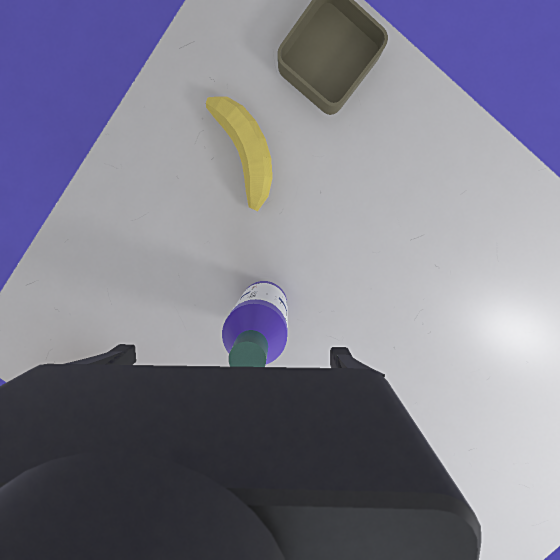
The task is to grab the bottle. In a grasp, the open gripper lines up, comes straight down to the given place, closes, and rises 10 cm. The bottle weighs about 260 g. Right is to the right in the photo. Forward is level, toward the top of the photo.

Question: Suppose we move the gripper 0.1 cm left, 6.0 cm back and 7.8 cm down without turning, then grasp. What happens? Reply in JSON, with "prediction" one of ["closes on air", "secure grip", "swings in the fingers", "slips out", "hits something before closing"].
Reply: {"prediction": "closes on air"}
